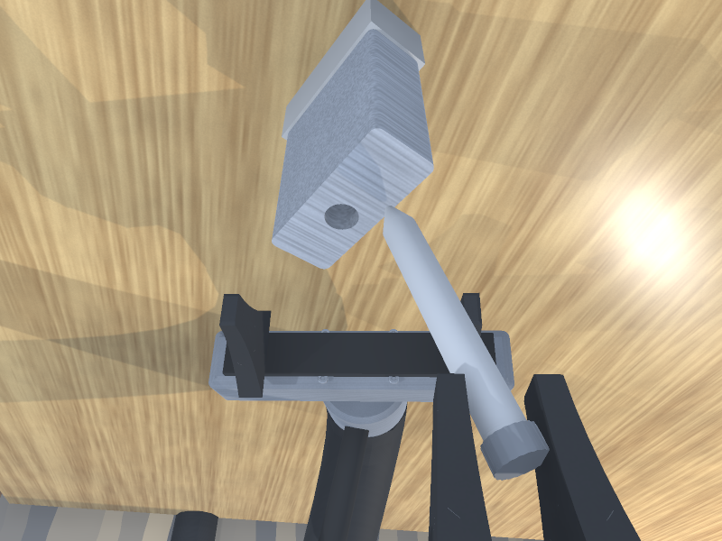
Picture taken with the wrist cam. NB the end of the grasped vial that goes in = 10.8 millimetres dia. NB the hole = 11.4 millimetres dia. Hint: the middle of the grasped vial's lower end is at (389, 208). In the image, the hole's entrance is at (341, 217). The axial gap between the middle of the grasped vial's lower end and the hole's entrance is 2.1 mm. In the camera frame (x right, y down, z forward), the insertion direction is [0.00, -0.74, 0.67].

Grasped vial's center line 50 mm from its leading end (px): (452, 330)

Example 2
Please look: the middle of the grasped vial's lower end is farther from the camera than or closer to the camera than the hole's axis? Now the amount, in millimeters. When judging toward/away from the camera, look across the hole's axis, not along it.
Closer, 5.1 mm

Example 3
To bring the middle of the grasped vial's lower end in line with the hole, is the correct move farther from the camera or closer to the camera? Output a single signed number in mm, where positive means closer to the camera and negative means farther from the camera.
-5.1
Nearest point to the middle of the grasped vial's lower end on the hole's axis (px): (341, 221)

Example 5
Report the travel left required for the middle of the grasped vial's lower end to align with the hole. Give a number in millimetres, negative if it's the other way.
15.4

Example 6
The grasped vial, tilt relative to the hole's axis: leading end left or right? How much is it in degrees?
Left, 17°
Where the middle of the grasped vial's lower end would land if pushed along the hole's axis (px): (388, 204)
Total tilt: 17°
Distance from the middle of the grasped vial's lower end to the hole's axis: 16.2 mm
